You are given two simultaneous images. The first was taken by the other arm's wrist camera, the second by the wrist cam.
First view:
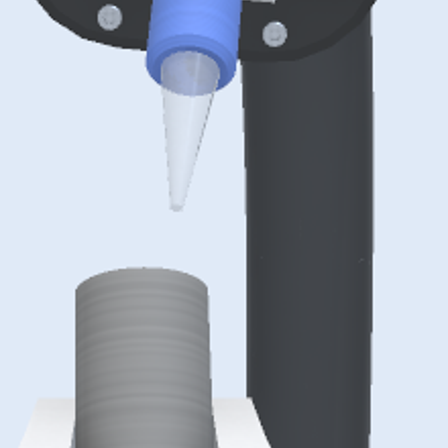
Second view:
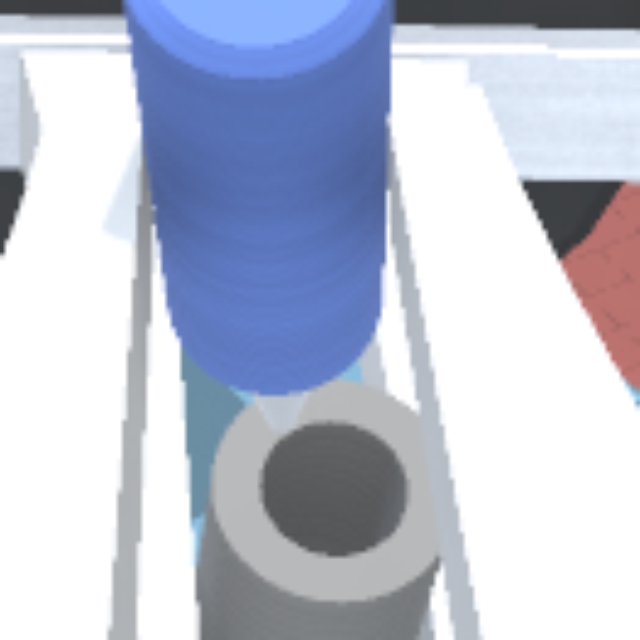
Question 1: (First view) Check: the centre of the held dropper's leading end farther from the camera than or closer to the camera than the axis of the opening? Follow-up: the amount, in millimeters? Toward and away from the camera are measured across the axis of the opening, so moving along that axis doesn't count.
Farther, 1 mm
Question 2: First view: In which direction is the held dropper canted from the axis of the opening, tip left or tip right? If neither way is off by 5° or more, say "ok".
Left
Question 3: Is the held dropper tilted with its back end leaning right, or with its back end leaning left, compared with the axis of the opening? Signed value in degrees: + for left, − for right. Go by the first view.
-6
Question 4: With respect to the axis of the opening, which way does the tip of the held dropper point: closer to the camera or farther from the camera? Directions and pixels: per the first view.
Closer
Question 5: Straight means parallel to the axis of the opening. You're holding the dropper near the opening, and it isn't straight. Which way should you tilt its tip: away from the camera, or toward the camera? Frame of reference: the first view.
away
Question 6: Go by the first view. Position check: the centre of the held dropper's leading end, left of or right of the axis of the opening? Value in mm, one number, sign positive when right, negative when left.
+4
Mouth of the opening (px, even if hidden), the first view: [141, 293]
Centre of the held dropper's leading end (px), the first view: [176, 207]
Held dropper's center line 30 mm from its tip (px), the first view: [195, 17]
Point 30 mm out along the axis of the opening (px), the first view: [137, 65]
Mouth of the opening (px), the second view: [334, 488]
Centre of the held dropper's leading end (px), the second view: [281, 421]
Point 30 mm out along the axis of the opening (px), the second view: [392, 242]
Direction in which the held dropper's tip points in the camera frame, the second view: [0.03, 0.42, 0.91]
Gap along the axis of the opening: 11 mm
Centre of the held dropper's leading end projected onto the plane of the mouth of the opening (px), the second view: [264, 506]
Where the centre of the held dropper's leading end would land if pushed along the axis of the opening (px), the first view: [179, 297]
